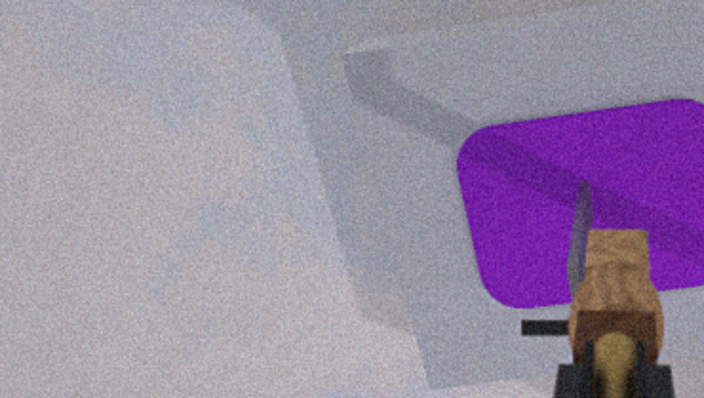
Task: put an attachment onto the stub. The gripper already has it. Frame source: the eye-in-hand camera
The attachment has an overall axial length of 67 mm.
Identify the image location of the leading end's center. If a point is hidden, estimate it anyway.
x=617, y=272
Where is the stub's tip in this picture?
x=575, y=289
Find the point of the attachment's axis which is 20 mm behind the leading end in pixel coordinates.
x=616, y=318
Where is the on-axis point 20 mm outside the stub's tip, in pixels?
x=570, y=332
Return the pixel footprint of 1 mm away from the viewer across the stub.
4.5
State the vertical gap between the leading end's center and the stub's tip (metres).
0.002
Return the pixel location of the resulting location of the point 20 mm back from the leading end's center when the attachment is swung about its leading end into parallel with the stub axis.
x=617, y=314
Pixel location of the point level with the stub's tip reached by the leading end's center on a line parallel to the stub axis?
x=617, y=268
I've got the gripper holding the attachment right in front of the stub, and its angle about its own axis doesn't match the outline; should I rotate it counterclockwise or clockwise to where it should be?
Rotate it 9° counterclockwise.
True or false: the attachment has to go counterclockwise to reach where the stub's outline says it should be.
True.
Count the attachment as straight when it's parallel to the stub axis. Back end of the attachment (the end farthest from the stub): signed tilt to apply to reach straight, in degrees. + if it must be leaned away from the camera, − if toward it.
-2°
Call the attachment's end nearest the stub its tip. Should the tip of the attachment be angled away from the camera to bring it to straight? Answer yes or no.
yes
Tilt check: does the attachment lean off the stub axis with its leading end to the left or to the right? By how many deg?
0 degrees
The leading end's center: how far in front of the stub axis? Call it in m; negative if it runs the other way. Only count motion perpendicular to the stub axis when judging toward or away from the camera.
0.005
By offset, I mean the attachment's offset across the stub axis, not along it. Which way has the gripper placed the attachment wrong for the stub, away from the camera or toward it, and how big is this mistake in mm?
Toward the camera, 5 mm.
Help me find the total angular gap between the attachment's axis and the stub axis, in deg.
2
